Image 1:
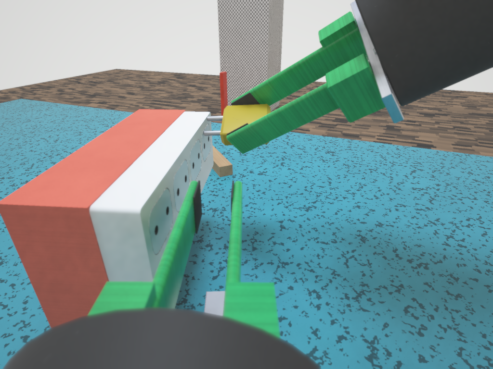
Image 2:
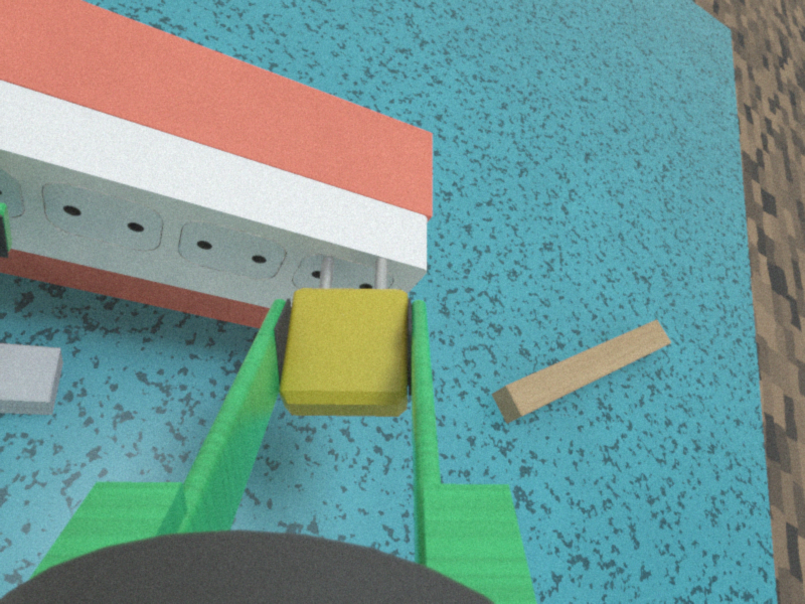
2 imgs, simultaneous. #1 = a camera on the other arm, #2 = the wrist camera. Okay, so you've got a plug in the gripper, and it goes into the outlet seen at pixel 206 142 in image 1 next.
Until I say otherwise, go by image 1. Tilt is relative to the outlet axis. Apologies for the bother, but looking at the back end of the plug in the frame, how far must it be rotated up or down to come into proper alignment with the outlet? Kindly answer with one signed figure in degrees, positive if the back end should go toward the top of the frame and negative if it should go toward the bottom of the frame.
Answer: -3°
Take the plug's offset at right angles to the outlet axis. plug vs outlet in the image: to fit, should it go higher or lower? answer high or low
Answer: low
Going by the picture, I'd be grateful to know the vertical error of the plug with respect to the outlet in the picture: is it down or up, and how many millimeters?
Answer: Up, 14.5 mm
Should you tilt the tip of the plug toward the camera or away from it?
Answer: toward
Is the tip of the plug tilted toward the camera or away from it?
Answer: away
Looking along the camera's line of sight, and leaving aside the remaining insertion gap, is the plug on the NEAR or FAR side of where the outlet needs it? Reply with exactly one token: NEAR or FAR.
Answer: NEAR
